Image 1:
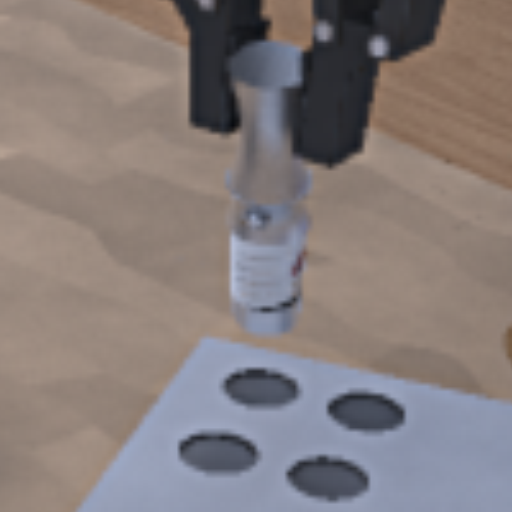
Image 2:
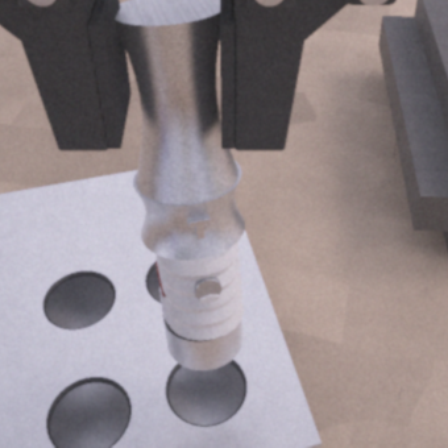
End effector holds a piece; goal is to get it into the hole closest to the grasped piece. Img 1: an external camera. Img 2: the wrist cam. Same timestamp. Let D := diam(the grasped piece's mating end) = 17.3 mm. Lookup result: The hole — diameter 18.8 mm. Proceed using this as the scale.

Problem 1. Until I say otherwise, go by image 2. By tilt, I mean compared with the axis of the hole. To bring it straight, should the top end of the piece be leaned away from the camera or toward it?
Lean it 12 degrees toward the camera.

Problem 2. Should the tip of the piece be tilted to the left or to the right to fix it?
The tip should be tilted to the left.

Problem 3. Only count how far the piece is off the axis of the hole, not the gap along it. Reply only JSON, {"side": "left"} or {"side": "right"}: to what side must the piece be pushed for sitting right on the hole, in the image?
{"side": "left"}

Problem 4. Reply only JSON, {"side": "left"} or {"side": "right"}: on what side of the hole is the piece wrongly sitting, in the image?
{"side": "right"}

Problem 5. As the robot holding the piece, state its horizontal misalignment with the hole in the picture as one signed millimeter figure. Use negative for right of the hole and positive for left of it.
-1 mm

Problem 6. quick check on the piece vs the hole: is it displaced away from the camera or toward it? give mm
toward the camera, 2 mm
